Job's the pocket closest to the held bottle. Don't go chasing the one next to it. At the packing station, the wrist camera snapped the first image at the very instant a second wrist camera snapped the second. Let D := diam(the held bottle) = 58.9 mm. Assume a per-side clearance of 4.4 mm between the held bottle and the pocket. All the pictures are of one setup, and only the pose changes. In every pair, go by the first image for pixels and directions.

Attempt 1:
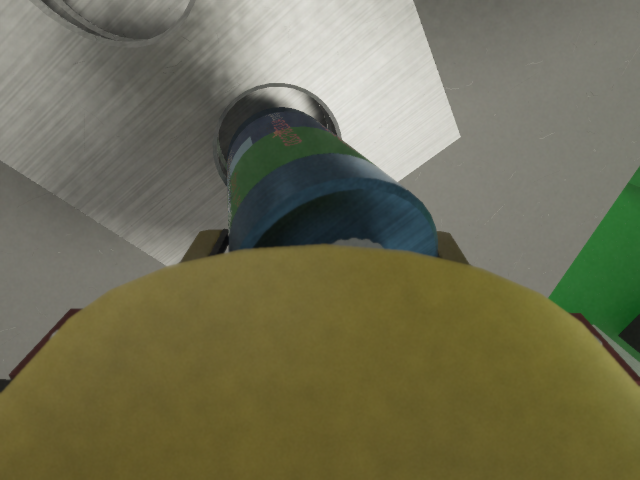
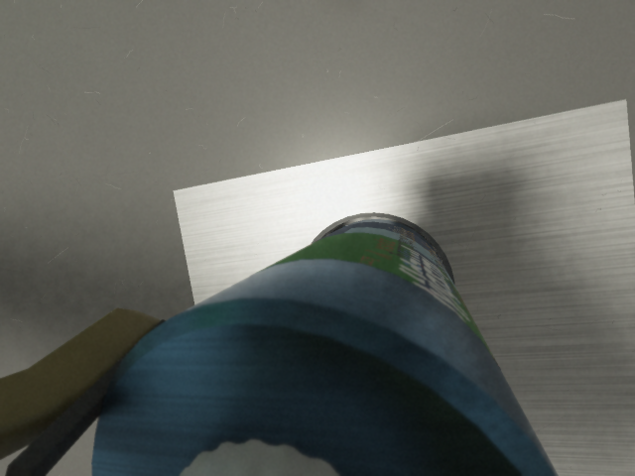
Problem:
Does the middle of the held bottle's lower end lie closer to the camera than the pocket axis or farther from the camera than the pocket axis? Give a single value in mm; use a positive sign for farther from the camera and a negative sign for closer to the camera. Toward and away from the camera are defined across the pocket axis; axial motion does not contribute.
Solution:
4
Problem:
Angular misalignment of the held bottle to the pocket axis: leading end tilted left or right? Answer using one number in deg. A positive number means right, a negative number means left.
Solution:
-2.6
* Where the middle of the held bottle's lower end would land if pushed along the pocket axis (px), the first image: [281, 161]
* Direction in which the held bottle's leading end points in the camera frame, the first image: [-0.27, -0.51, 0.82]

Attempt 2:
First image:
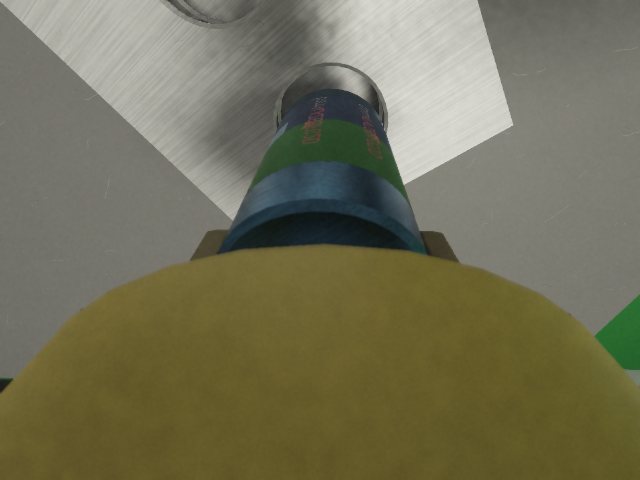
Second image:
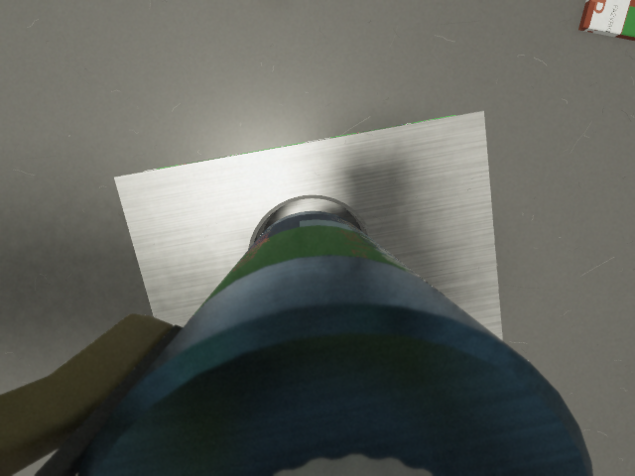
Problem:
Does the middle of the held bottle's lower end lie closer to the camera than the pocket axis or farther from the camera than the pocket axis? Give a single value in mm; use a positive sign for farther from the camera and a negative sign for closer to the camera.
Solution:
0
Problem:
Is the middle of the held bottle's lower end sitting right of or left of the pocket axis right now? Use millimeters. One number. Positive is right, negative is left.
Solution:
0
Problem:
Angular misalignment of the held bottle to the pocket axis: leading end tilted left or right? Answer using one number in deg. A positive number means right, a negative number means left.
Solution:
2.1
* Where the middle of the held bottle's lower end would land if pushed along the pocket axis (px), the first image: [330, 128]
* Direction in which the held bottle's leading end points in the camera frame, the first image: [0.05, -0.63, 0.78]

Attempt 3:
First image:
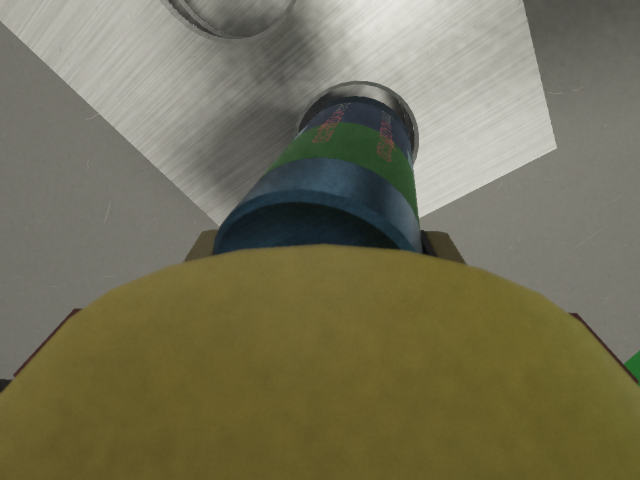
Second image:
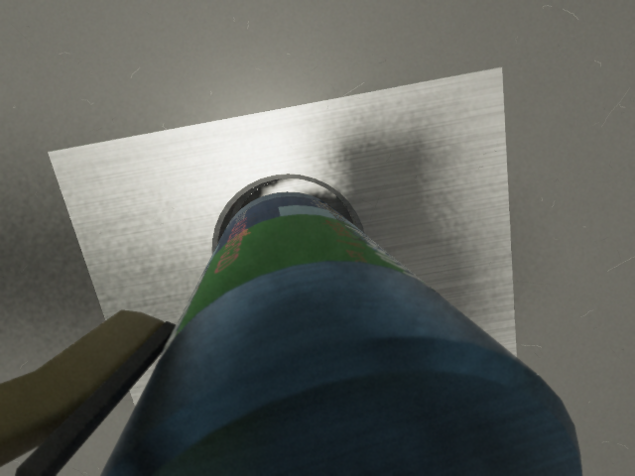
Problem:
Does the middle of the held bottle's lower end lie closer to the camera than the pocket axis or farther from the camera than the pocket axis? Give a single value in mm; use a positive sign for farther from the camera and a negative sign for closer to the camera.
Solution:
-1
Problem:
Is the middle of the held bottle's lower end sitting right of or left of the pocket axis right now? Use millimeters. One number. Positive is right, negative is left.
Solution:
0
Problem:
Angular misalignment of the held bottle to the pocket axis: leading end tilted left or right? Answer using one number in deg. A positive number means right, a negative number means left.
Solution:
10.5
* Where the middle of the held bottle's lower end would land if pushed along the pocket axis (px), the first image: [354, 150]
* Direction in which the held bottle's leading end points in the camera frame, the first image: [0.20, -0.58, 0.79]

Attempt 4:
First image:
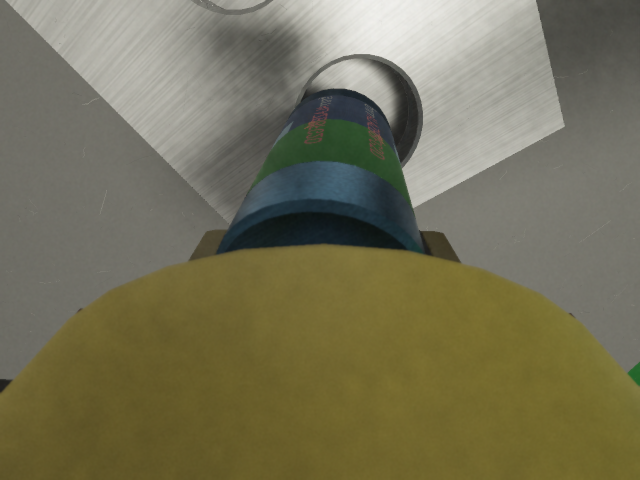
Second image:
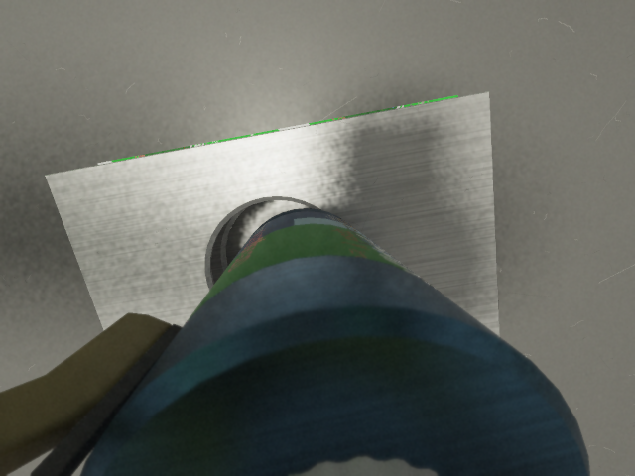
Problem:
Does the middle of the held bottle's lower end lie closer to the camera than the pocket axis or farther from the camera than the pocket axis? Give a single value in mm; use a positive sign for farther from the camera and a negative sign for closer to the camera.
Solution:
4
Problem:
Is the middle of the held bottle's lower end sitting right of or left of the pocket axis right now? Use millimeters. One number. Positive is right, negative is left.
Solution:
-12
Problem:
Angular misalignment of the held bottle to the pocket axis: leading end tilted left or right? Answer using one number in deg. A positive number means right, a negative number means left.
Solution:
5.3
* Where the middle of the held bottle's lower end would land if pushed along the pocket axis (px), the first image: [336, 142]
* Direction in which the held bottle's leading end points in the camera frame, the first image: [0.08, -0.63, 0.78]

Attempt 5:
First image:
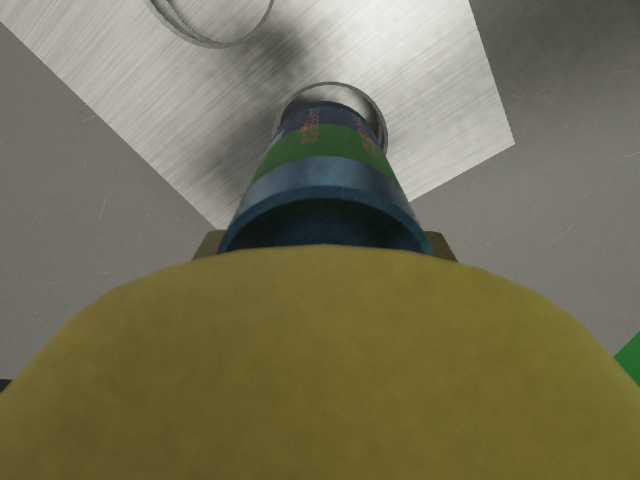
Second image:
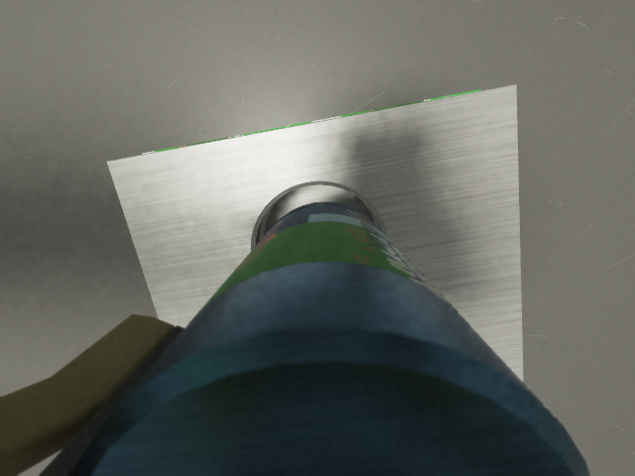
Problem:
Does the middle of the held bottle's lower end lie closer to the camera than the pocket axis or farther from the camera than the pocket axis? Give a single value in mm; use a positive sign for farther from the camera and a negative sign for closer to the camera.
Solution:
0
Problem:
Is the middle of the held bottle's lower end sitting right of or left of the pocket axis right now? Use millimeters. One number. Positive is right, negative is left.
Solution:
-3
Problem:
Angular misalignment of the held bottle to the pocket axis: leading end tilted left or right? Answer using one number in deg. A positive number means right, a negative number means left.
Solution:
-0.2
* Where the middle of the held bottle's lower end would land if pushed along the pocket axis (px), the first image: [324, 146]
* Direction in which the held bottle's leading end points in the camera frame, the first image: [0.01, -0.56, 0.83]
